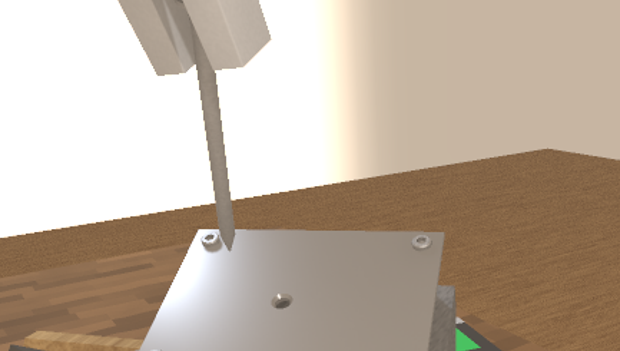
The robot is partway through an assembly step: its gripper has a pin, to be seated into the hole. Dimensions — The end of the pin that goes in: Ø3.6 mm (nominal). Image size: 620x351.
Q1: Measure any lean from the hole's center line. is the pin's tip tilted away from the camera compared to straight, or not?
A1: yes
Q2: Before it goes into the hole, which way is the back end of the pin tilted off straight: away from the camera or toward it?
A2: The back end is tilted 6.5° toward the camera.
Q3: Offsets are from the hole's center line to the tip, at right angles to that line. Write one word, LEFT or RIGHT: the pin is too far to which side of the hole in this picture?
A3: LEFT
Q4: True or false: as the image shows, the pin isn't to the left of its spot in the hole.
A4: False
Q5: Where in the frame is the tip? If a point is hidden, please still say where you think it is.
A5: (229, 250)
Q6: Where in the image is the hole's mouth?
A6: (281, 301)
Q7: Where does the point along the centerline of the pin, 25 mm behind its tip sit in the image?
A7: (218, 167)
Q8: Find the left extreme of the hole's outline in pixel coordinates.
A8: (274, 303)
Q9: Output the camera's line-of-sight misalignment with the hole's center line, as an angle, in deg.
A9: 47.2
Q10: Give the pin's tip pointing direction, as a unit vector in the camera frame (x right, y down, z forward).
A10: [-0.04, 0.67, 0.74]
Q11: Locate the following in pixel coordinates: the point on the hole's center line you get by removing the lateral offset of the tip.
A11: (266, 244)
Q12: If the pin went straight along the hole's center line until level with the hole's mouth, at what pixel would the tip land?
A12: (248, 306)
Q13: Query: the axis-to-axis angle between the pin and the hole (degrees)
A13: 10.1
